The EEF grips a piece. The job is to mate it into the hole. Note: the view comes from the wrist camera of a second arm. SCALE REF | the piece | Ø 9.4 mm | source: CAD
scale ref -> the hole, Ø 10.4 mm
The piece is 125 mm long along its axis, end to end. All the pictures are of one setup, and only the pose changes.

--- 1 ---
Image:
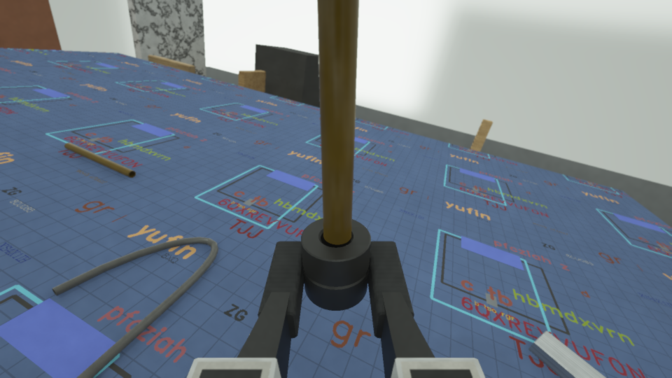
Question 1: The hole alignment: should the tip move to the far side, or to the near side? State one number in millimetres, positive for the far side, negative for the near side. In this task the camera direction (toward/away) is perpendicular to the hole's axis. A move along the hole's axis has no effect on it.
-0.1
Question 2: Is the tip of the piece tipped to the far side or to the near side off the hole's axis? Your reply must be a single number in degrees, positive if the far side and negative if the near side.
0
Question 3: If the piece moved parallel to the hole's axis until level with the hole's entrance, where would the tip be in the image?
(337, 235)

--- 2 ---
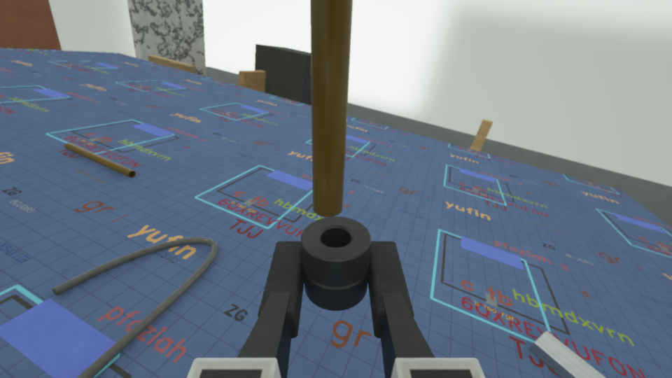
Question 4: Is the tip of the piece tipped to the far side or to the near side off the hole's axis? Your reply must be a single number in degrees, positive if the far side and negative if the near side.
1
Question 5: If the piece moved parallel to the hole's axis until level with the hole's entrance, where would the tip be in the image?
(328, 235)

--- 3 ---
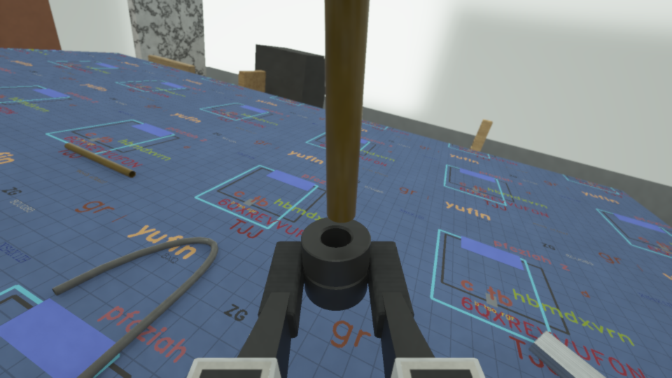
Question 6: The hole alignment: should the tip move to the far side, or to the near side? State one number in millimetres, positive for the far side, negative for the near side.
-0.5
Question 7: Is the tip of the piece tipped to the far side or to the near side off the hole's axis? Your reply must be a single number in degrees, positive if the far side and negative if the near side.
6
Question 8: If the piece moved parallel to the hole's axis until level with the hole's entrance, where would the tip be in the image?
(340, 235)

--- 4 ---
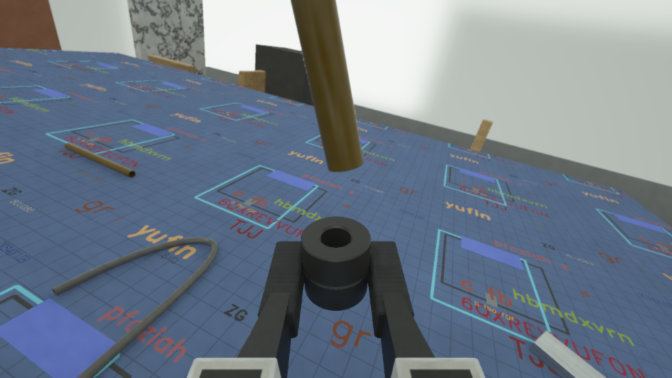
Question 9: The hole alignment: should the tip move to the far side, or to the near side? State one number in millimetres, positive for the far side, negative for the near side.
8.0
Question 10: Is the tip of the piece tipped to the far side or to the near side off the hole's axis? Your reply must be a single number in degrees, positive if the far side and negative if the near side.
-6
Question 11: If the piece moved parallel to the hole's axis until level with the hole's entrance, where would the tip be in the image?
(344, 252)

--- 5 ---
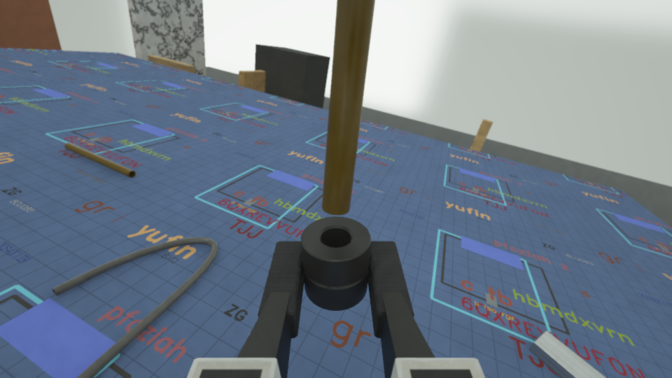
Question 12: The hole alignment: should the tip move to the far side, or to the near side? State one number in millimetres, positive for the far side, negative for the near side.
-3.9
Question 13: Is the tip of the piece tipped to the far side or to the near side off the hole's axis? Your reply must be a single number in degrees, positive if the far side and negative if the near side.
-3
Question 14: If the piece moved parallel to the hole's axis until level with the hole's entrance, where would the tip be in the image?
(335, 228)

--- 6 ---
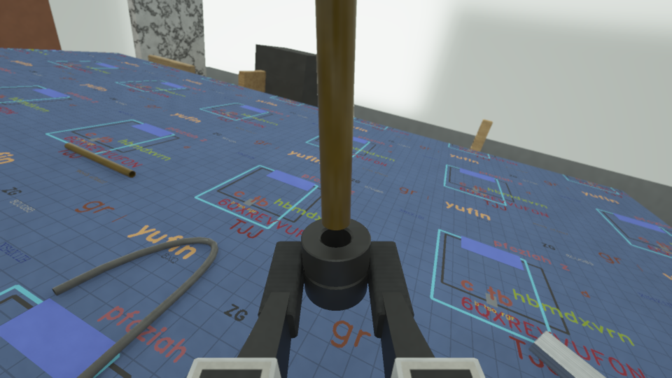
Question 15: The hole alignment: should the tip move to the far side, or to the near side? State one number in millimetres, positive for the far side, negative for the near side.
0.0
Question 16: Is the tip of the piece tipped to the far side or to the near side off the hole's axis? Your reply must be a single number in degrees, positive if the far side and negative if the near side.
0
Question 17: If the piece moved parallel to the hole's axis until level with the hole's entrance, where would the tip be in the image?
(336, 235)

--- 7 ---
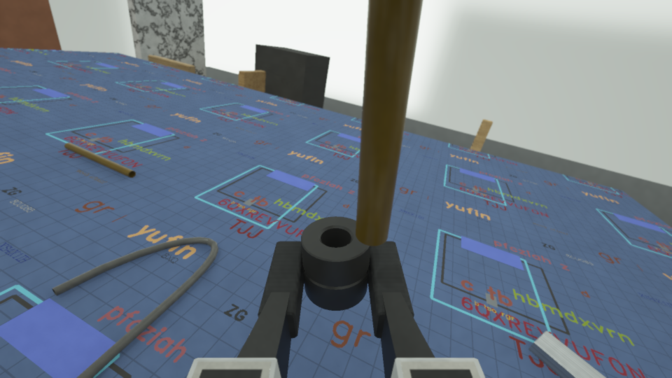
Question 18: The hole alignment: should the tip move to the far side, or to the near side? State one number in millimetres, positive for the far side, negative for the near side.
8.8
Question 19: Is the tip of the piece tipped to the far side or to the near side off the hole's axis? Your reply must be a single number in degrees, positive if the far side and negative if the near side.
7
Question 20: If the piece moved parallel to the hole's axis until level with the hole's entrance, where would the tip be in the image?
(369, 255)
